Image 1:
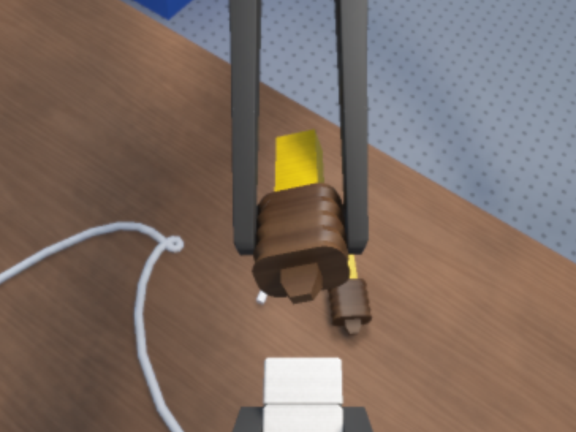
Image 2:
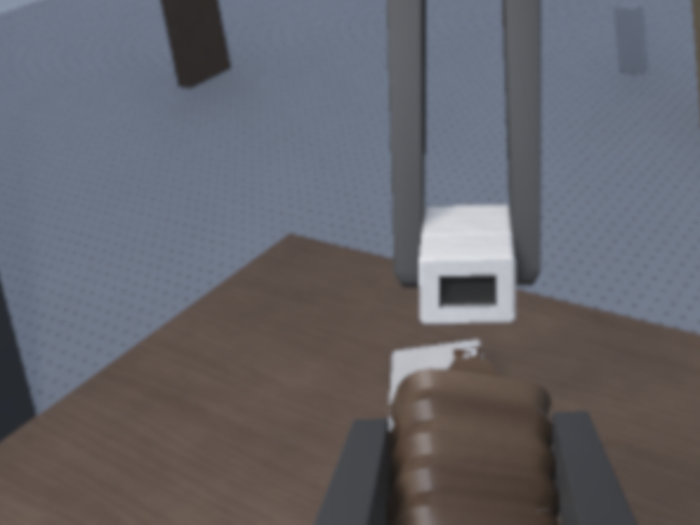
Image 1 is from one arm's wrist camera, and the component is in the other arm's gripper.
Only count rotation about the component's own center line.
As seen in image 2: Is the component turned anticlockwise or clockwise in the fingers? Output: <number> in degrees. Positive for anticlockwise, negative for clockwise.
-15
